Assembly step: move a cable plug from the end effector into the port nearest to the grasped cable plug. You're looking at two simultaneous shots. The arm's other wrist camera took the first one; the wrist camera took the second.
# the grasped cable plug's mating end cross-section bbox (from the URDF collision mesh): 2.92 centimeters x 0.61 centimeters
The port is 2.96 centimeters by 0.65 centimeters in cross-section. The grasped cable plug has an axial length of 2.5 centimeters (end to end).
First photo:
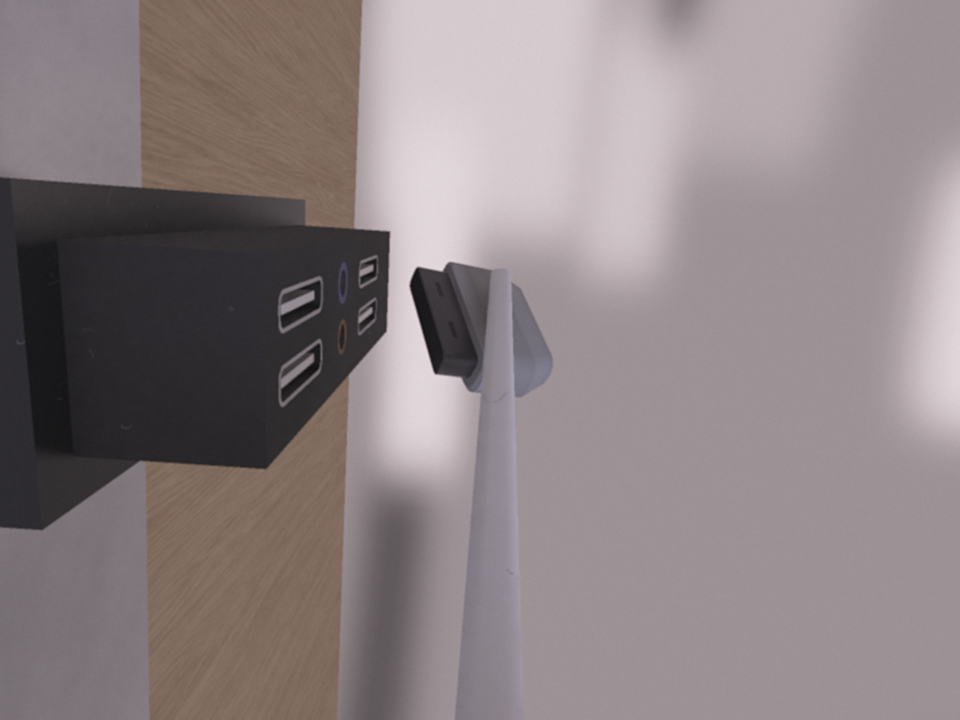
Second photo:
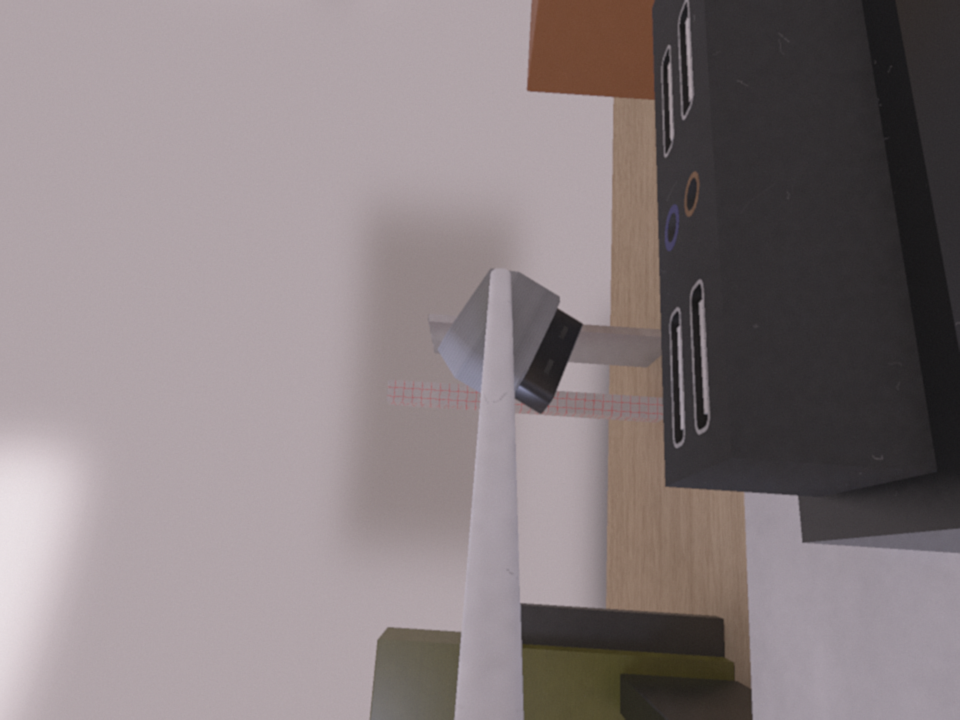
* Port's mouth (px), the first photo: [302, 302]
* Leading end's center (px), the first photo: [425, 317]
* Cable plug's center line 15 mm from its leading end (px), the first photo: [489, 327]
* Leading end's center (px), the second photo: [563, 366]
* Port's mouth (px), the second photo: [677, 376]
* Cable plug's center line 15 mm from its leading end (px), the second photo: [504, 330]
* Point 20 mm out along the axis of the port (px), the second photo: [585, 370]
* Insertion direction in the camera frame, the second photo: [1.00, 0.07, 0.00]
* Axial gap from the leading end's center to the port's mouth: 25.1 mm
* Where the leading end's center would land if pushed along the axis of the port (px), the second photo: [679, 374]
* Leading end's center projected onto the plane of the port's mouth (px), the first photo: [302, 309]

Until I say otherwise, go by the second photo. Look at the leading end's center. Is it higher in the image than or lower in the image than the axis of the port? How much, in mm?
0.5 mm higher

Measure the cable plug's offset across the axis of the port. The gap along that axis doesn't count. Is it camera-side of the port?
Yes.

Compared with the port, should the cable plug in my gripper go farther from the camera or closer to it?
It should go farther from the camera.

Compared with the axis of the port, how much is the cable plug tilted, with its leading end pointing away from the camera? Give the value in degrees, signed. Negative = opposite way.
1

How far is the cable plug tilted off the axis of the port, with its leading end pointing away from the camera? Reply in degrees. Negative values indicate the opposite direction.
1

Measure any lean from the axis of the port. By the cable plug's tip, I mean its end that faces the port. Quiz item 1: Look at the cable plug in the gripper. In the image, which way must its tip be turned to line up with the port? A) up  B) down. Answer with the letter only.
A

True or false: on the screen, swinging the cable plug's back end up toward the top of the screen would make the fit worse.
True

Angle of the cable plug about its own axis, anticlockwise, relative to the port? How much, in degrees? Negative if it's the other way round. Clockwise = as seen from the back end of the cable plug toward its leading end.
29

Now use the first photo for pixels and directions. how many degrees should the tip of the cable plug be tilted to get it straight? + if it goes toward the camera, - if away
-27°

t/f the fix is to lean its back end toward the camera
true
